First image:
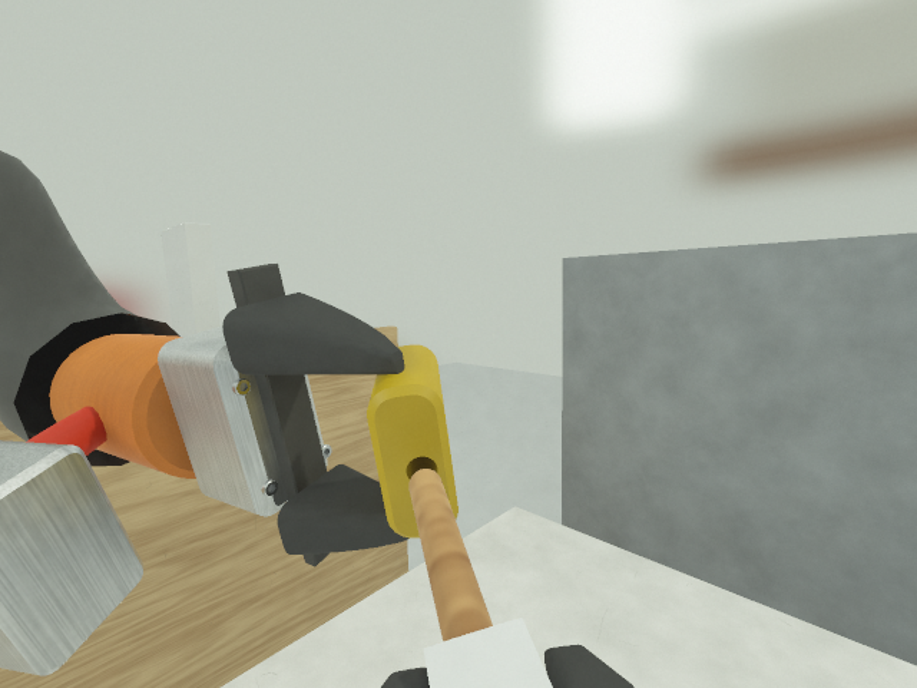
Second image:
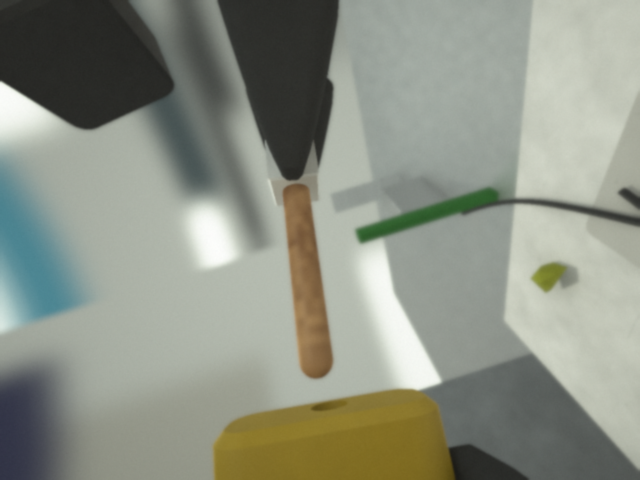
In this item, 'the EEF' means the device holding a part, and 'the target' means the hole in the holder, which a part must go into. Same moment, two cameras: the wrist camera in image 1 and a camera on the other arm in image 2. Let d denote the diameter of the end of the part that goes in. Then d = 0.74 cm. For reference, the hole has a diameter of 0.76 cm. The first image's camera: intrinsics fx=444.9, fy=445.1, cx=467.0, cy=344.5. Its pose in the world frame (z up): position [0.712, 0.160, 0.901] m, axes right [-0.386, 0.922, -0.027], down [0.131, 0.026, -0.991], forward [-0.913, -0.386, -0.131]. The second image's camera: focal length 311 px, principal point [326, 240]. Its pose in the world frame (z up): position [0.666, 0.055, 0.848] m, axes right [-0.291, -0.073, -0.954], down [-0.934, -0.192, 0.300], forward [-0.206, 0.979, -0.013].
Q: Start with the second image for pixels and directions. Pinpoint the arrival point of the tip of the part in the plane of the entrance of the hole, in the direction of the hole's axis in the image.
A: [322, 406]

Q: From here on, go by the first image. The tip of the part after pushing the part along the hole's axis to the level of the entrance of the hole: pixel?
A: [422, 465]

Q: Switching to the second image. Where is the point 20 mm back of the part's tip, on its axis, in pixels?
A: [307, 286]

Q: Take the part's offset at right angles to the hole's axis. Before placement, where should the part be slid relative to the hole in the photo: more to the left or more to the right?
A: It should be slid more to the right.

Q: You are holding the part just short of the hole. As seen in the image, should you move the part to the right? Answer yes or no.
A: Yes

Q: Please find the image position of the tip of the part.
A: [318, 378]

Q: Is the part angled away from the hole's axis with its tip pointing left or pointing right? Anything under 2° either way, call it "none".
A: none

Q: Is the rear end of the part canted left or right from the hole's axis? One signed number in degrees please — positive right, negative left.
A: 0.7

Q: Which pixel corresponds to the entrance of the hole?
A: [329, 405]

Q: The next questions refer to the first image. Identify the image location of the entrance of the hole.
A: [421, 470]

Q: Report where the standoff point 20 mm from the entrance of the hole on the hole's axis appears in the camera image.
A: [422, 525]

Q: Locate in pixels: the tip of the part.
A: [423, 477]

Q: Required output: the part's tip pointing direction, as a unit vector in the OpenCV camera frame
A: [-0.25, -0.26, 0.93]

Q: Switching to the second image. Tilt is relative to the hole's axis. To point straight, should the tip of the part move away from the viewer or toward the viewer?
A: away

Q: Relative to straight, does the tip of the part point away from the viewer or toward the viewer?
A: toward

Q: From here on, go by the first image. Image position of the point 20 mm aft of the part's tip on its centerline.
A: [439, 534]
